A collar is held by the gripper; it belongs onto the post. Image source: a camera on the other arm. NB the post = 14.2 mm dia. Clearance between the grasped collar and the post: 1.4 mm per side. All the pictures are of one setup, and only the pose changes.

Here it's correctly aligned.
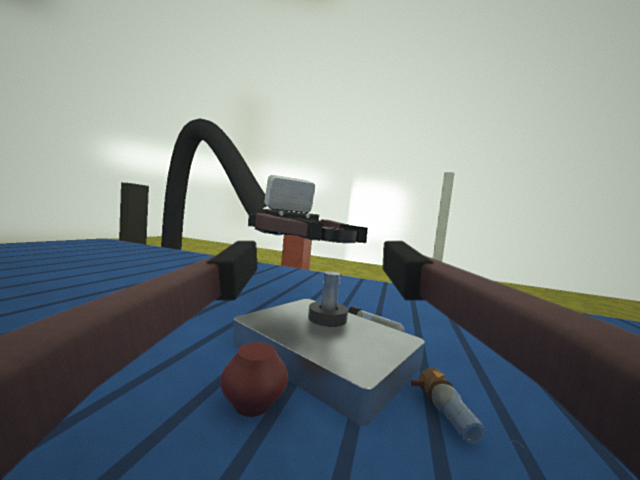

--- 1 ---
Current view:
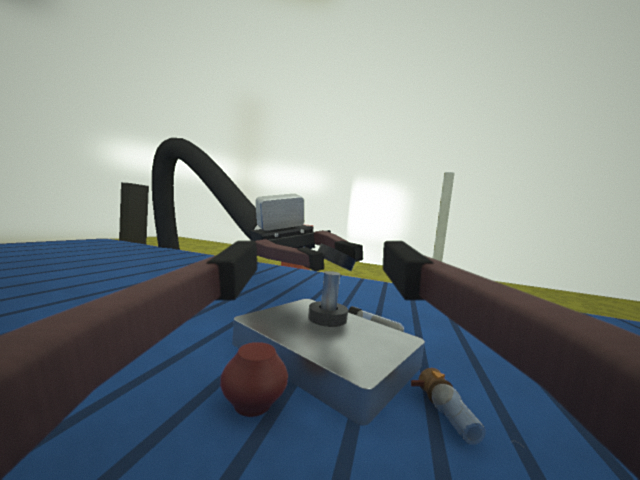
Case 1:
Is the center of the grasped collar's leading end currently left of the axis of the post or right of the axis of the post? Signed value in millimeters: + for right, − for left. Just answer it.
0

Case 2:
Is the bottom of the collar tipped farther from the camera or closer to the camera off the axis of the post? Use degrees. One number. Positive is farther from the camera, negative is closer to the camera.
-11

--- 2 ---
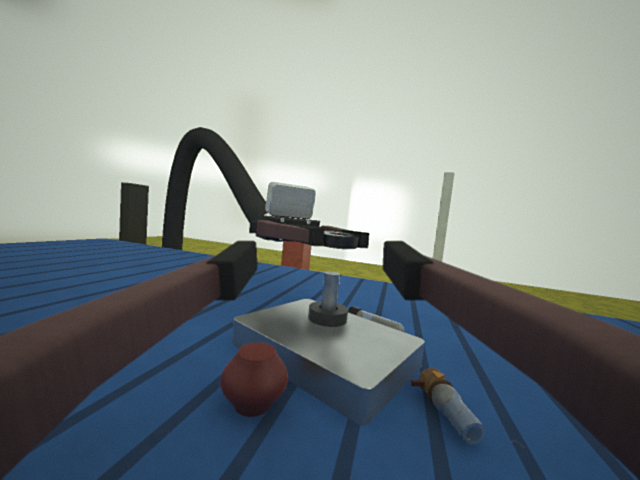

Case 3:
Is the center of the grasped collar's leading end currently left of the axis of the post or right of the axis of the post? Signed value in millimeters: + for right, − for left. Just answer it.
2

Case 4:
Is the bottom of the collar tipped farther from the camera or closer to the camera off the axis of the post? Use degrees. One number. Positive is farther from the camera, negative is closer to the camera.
2

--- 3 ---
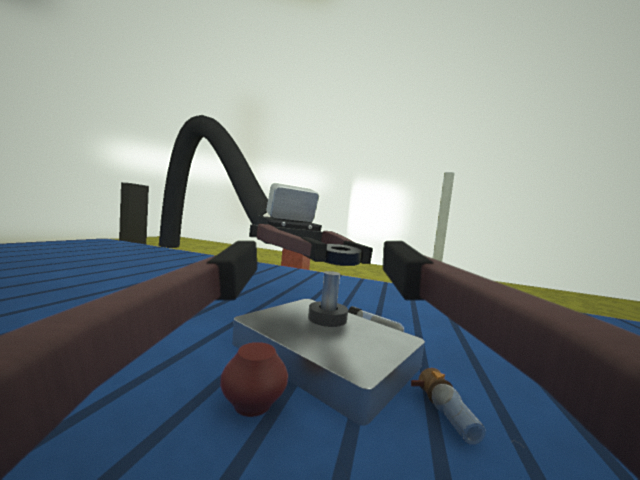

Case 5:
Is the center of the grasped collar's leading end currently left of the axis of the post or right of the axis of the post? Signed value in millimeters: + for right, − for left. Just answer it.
5

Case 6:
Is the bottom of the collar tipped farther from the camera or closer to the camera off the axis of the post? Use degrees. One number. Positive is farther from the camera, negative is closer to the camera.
5
